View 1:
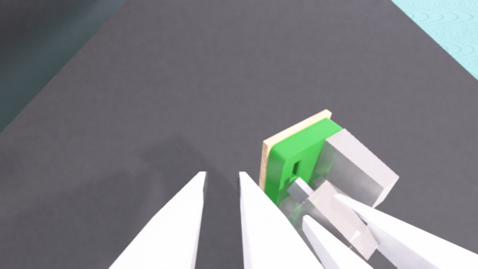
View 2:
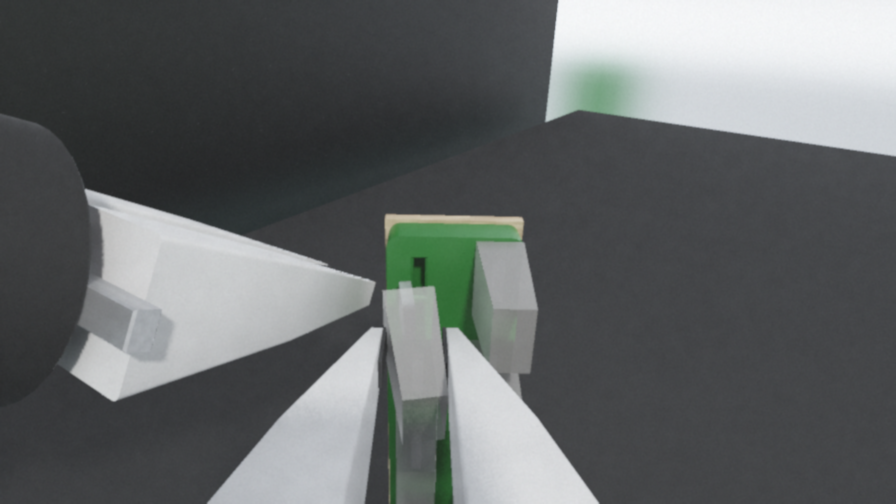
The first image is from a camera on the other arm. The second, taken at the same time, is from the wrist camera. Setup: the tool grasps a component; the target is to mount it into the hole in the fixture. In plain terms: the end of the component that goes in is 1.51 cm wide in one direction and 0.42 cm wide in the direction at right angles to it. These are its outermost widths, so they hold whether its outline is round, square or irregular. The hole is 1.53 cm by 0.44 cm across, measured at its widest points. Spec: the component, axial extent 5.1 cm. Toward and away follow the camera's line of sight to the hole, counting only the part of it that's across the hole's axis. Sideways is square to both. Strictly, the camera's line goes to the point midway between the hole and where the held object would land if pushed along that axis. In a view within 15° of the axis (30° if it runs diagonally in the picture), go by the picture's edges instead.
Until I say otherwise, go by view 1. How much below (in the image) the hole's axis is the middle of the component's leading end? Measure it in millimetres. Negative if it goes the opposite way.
7.1
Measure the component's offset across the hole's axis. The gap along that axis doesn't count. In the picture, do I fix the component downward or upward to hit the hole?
Fix it upward in the picture.
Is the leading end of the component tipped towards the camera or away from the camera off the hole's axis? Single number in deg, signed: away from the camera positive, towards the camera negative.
-17.8
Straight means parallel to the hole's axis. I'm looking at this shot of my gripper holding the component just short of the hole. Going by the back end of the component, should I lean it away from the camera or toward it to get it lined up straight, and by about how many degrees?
Toward the camera, 17.8°
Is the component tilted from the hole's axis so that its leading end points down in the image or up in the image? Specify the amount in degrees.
up, 1.0°
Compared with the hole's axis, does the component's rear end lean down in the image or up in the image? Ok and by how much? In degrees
down, 1.0°
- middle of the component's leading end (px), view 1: (292, 183)
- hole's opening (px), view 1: (296, 170)
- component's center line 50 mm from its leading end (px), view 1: (359, 252)
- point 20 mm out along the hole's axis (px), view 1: (320, 194)
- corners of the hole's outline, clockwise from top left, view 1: (295, 163), (300, 160), (296, 176), (291, 179)
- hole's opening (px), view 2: (419, 278)
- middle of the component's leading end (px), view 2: (404, 295)
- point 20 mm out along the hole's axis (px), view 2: (418, 306)
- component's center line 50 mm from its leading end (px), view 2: (423, 416)
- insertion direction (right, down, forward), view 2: [-0.03, -0.43, 0.90]
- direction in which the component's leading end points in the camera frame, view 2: [-0.17, -0.65, 0.74]
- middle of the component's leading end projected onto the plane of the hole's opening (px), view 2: (404, 290)
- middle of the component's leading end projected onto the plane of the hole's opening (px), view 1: (288, 179)
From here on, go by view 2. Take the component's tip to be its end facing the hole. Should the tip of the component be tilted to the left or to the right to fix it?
The tip should be tilted to the right.
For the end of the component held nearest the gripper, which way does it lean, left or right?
right
